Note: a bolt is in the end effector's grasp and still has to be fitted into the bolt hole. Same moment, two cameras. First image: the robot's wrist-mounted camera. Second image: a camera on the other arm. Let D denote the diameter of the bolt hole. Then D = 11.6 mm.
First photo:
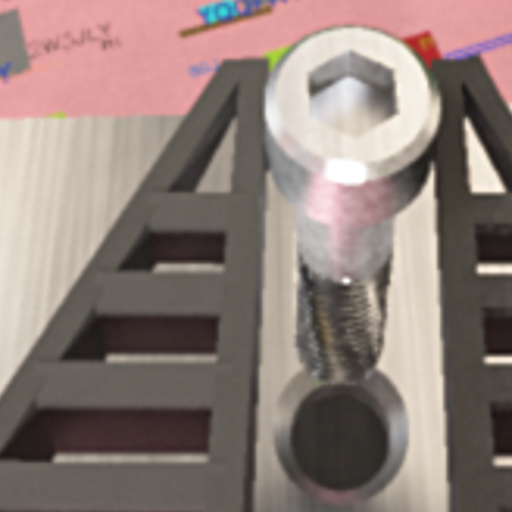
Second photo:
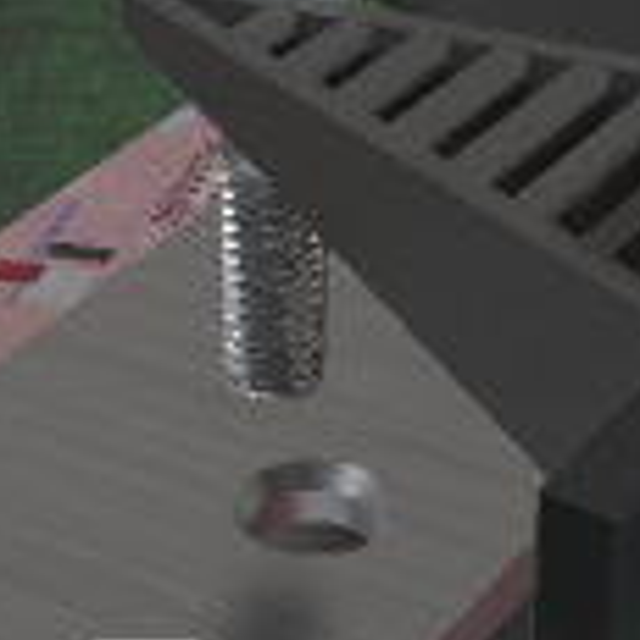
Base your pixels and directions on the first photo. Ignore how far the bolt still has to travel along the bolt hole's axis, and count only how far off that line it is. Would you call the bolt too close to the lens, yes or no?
No
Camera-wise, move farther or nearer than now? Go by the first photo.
Nearer
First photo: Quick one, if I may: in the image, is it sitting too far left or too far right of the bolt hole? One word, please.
left
